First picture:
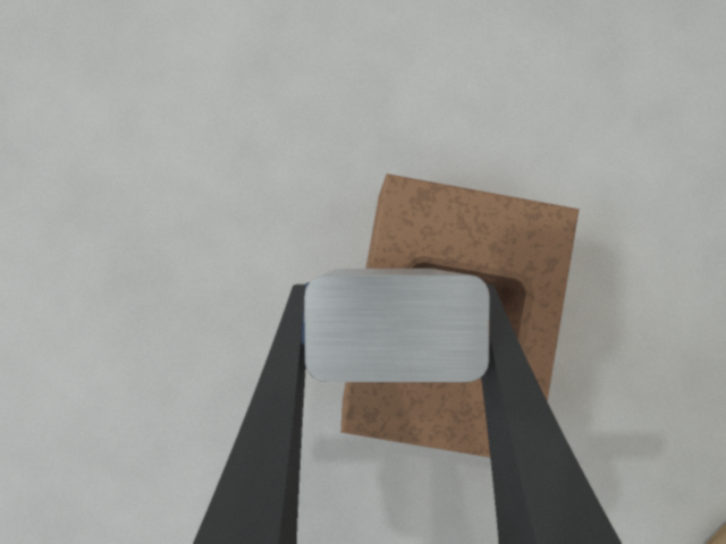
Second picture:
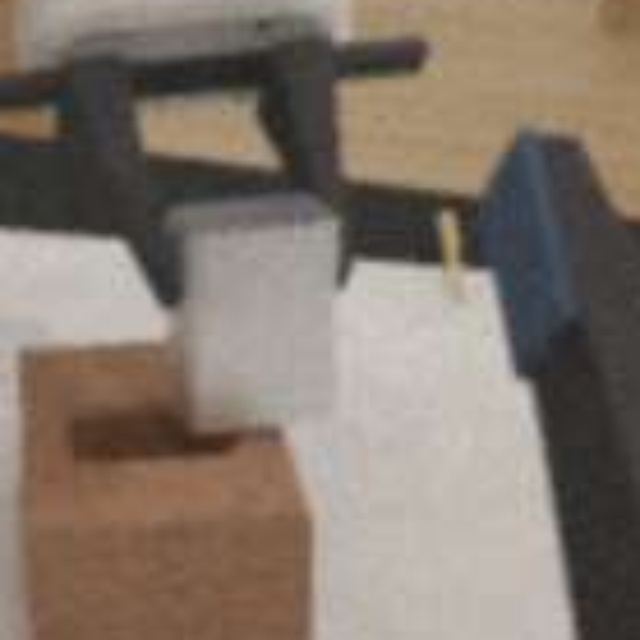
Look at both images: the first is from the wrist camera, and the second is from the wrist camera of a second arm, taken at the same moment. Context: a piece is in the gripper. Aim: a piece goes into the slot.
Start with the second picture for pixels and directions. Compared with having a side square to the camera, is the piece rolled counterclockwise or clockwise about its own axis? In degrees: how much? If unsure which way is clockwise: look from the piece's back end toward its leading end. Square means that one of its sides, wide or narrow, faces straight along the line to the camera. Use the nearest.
counterclockwise, 19°
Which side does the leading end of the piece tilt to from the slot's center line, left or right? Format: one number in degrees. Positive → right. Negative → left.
-1
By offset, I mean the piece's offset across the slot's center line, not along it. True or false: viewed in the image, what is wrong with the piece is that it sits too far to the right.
True
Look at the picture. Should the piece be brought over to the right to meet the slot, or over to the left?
left
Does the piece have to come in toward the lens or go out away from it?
in
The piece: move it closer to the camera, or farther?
Closer
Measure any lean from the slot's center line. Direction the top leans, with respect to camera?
Away from the camera.
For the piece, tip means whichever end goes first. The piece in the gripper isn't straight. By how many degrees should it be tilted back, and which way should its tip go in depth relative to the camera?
3°, tip away from the camera
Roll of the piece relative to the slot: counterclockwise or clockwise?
counterclockwise
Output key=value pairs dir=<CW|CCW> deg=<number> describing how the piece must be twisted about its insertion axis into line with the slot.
dir=CW deg=10
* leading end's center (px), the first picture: [385, 303]
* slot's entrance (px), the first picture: [465, 305]
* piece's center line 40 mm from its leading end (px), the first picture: [394, 323]
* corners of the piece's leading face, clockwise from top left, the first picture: [325, 268], [445, 268], [444, 338], [325, 338]
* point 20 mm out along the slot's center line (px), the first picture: [485, 310]
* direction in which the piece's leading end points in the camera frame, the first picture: [0.00, -0.03, 1.00]
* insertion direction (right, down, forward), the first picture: [-0.03, 0.02, 1.00]
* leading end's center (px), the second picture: [251, 405]
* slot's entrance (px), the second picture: [149, 429]
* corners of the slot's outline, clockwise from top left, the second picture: [68, 409], [221, 400], [235, 450], [72, 460]
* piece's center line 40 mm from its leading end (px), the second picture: [250, 243]
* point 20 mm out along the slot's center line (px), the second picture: [145, 351]
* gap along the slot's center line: 2.5 mm
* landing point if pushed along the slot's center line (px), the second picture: [251, 415]
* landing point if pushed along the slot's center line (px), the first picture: [384, 303]
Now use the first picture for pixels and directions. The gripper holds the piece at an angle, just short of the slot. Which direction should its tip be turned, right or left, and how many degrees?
Left, 2 degrees
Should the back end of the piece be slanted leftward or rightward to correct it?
It should be slanted rightward.
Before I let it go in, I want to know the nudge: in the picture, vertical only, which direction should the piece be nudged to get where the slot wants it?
Down
